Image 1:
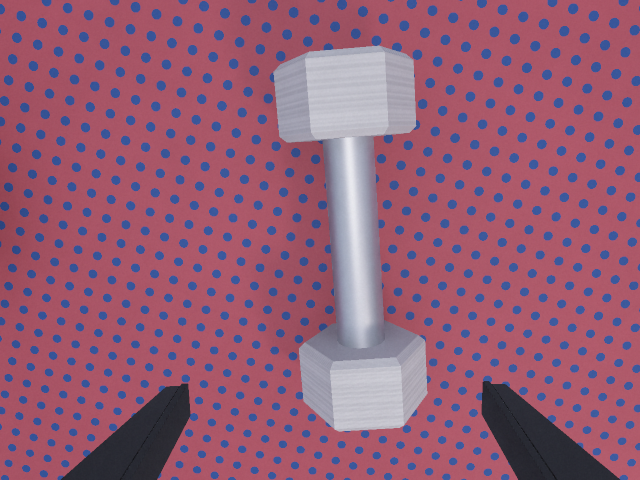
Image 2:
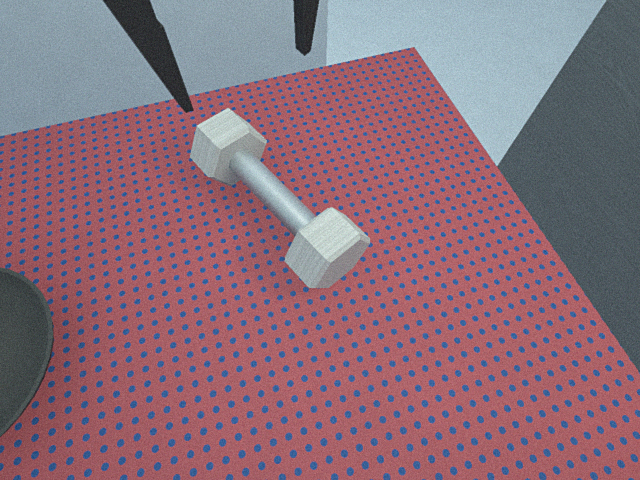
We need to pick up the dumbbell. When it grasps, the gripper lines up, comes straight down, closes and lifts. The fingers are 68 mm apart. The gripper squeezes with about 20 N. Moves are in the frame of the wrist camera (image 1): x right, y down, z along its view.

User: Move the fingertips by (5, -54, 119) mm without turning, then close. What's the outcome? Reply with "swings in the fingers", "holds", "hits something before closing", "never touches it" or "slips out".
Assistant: slips out
